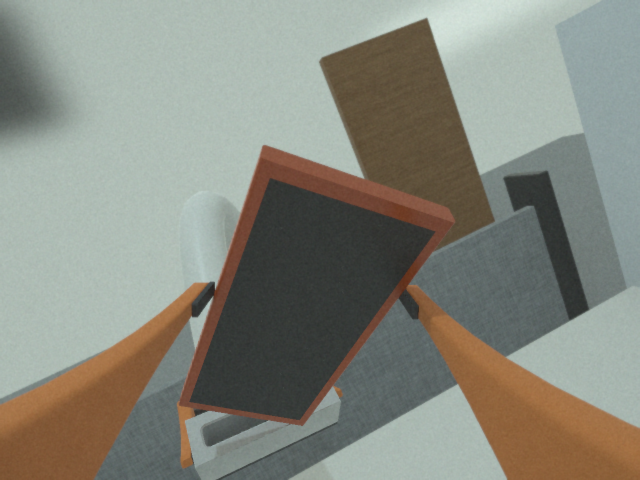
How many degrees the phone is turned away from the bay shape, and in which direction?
25° clockwise

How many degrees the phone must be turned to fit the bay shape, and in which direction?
25° counterclockwise

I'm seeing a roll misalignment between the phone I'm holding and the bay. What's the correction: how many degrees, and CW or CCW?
25° CCW

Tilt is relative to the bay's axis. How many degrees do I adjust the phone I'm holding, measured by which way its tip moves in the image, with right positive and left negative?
20°

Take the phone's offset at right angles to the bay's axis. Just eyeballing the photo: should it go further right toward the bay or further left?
It should go further right.

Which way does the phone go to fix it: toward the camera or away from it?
Away from the camera, 2.7 mm.
